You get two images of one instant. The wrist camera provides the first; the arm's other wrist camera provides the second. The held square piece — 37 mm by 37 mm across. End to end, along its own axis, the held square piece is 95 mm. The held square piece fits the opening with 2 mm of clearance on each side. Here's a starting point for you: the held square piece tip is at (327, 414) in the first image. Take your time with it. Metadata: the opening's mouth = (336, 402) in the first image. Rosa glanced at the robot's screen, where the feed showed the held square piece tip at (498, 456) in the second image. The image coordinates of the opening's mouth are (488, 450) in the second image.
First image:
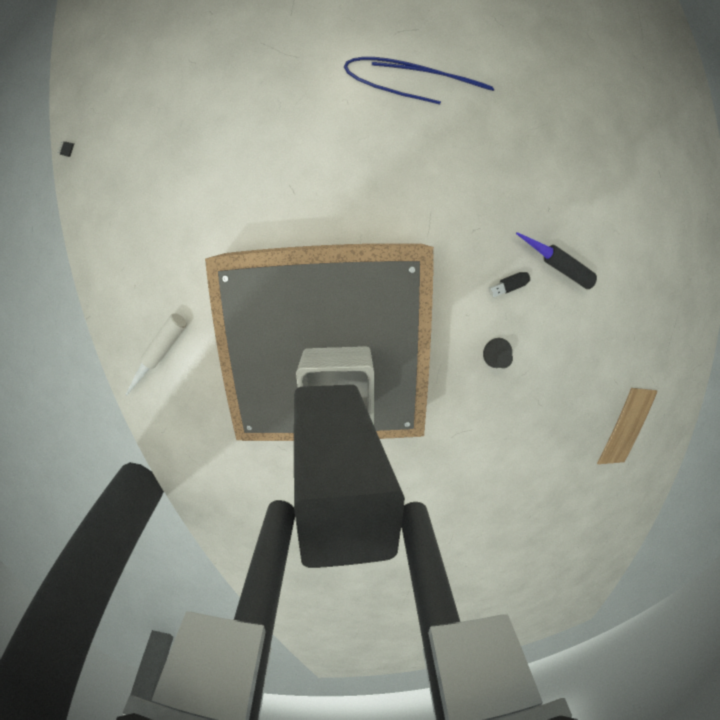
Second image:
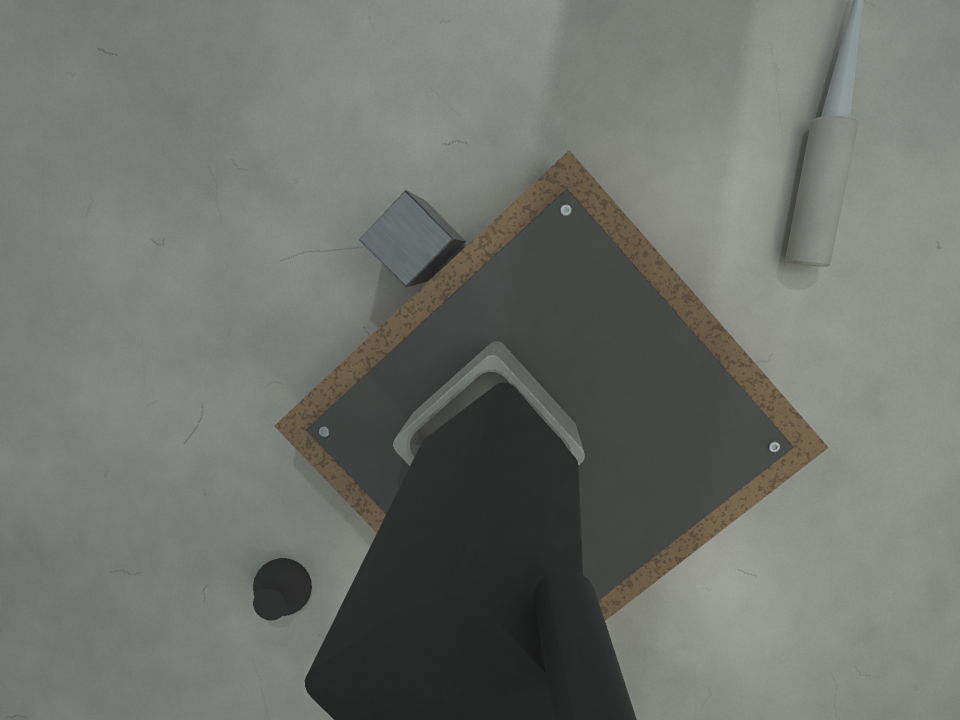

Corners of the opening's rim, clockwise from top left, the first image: (301, 373), (368, 371), (369, 428), (307, 429)
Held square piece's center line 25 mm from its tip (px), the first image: (331, 436)
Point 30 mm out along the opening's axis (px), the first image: (334, 428)
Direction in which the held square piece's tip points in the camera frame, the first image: [-0.16, -0.31, 0.94]
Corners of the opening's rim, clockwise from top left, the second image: (401, 444), (492, 364), (575, 456), (484, 532)
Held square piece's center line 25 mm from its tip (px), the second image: (489, 497)
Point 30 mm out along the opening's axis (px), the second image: (482, 481)
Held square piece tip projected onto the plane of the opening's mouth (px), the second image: (500, 442)
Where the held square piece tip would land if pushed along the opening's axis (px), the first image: (328, 401)

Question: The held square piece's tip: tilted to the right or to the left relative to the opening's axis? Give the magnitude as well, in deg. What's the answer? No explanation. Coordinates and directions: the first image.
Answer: 7.5° left

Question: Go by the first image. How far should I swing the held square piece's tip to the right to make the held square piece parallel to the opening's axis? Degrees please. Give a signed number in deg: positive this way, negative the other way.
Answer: 7.5

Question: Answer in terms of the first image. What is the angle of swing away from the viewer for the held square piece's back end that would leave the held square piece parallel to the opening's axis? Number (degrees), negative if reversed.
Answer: 4.9

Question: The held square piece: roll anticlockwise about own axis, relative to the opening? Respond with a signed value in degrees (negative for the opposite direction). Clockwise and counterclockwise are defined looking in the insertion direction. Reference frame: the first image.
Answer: -2.8

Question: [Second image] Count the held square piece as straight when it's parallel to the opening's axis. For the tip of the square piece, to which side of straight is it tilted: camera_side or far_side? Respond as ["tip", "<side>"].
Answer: ["tip", "camera_side"]

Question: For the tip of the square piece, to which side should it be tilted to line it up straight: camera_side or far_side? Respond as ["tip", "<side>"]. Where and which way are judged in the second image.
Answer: ["tip", "far_side"]
